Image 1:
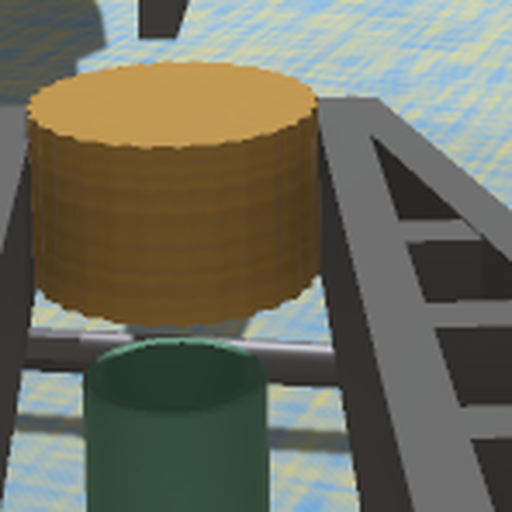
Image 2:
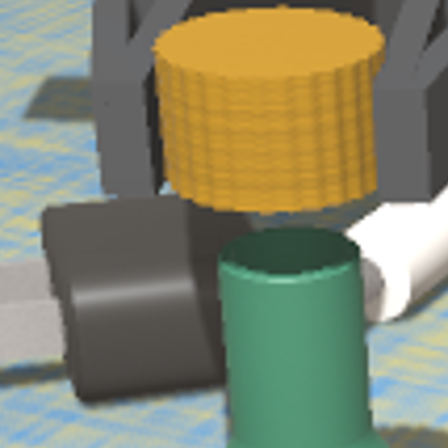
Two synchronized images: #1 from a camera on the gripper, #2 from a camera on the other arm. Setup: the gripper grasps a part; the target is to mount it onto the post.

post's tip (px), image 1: x=175, y=373
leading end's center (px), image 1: x=176, y=269
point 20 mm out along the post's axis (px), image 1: x=168, y=85
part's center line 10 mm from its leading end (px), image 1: x=173, y=124
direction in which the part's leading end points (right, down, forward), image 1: [0.01, 0.98, 0.18]
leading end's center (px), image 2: x=280, y=172
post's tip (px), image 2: x=289, y=251
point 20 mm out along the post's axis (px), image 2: x=272, y=29
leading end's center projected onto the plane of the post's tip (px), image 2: x=286, y=251
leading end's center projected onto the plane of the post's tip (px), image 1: x=179, y=373
